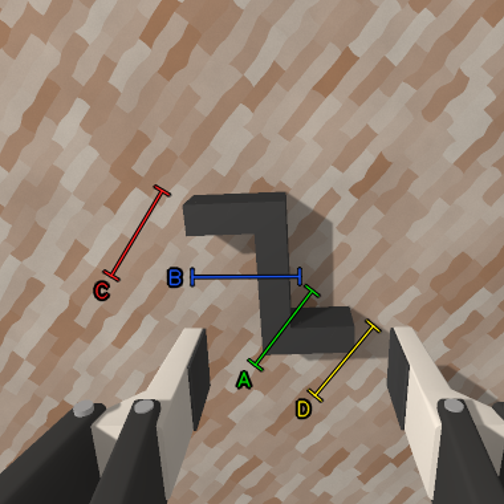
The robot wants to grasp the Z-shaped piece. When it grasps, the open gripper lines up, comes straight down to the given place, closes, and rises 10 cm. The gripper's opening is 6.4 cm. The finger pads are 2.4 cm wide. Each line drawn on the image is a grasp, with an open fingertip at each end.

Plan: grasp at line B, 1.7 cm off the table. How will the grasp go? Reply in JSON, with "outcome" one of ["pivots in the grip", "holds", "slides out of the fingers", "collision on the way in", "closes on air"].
{"outcome": "holds"}
